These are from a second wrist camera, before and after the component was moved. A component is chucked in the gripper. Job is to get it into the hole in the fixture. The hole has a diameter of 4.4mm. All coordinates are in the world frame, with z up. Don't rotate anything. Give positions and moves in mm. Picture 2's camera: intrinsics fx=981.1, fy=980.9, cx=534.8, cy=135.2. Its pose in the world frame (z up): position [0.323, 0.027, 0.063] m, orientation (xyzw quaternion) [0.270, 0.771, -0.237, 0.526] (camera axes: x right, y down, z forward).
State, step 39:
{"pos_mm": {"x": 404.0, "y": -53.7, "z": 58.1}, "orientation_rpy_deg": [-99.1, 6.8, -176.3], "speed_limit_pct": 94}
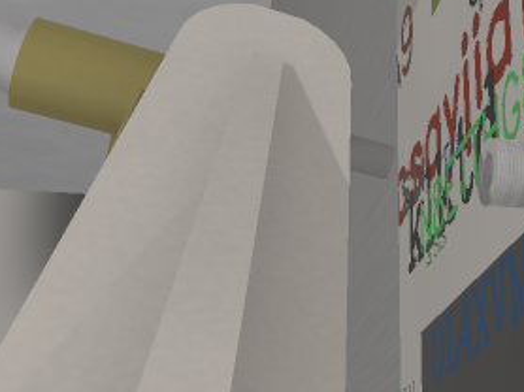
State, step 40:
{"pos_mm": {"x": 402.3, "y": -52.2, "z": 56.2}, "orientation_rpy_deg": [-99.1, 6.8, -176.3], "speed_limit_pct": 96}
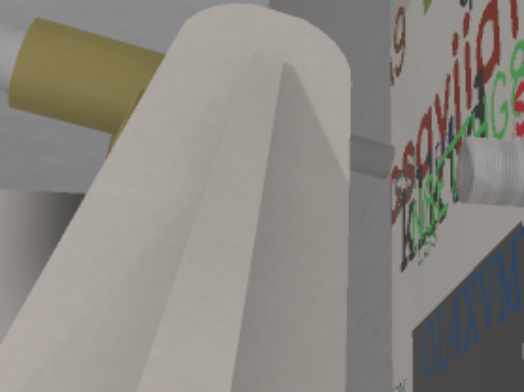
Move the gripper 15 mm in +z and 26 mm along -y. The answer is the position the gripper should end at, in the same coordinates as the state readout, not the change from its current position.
{"x": 402.3, "y": -78.2, "z": 71.2}
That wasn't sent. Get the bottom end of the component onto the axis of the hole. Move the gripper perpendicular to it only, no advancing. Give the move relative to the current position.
{"x": 0.2, "y": 0.1, "z": 0.0}
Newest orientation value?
[-99.1, 6.8, -176.3]
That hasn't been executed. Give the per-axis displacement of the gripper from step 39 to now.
{"x": -1.7, "y": 1.5, "z": -1.9}
